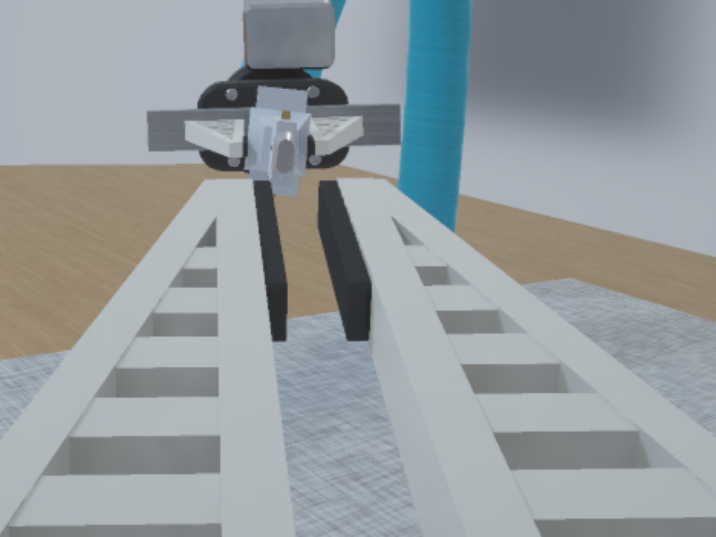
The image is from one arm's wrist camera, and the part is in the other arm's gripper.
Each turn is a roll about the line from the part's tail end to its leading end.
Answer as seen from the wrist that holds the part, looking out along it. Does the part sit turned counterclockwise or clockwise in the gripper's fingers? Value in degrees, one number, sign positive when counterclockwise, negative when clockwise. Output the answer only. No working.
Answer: 8
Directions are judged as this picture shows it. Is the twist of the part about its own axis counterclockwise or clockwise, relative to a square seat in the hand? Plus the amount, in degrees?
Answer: 8° clockwise
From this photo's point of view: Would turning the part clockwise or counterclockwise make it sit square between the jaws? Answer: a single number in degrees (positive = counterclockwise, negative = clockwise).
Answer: 8
